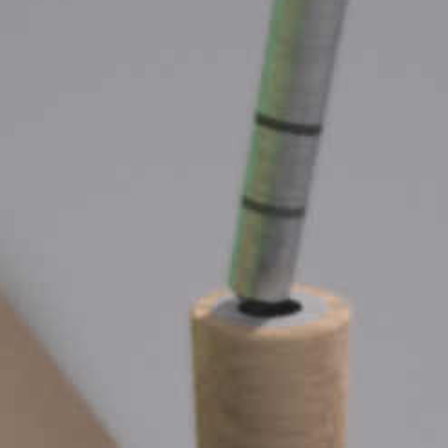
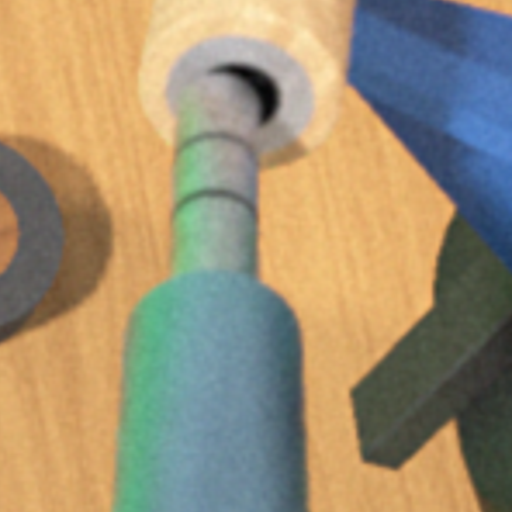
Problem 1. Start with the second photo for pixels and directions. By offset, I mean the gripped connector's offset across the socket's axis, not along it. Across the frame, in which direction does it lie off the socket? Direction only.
left
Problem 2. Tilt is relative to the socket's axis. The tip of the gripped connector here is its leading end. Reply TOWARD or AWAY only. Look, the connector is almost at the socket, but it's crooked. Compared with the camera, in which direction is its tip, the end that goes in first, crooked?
AWAY
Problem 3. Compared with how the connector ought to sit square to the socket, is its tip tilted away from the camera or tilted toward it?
Away from the camera
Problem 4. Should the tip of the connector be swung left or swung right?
It should be swung right.
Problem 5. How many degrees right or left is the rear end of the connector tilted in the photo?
5° right.
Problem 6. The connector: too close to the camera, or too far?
Too far
